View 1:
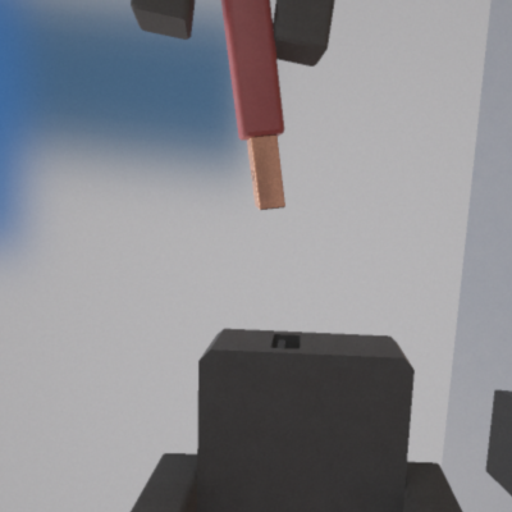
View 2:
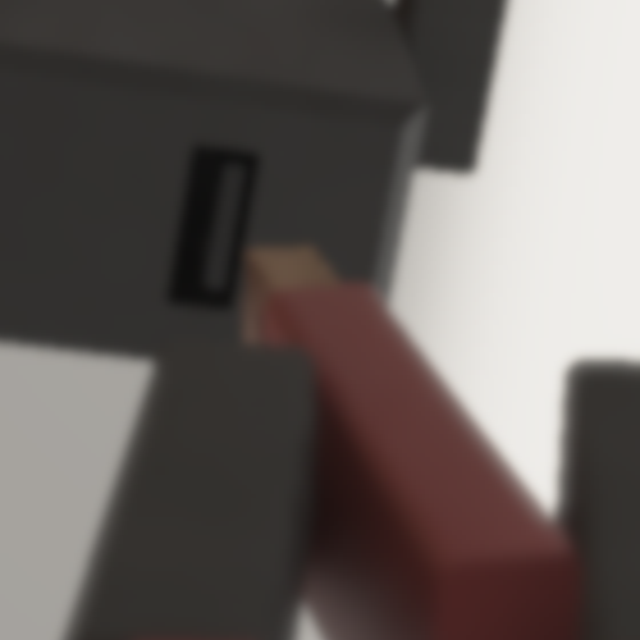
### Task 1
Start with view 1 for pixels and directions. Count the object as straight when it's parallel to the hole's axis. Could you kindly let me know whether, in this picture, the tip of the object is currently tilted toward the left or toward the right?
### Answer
The tip is tilted toward the right.
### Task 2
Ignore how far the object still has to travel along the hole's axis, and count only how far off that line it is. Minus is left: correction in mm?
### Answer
4 mm
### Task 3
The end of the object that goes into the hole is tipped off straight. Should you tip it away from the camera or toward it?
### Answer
toward
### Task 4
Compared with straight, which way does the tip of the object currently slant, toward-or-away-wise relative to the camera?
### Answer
Away from the camera
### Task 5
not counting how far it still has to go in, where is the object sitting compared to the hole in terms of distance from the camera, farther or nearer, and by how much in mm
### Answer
nearer, 1 mm
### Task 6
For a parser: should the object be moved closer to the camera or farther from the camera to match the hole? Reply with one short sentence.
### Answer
It should be moved farther from the camera.
